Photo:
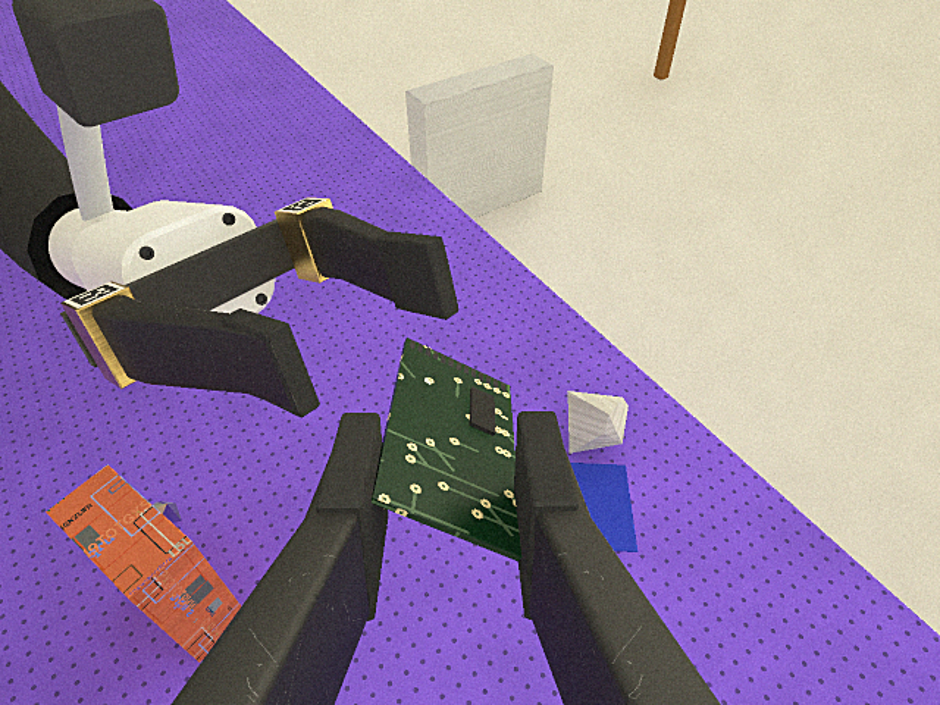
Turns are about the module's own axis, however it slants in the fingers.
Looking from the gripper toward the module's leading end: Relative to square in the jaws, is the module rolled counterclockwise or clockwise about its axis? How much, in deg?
Clockwise, 28.2°
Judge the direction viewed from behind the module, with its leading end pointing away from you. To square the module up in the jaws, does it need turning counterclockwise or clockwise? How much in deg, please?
Counterclockwise, 28.2°
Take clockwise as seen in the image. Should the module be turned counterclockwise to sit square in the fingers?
Yes
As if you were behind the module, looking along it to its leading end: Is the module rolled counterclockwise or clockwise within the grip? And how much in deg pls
Clockwise, 28.2°
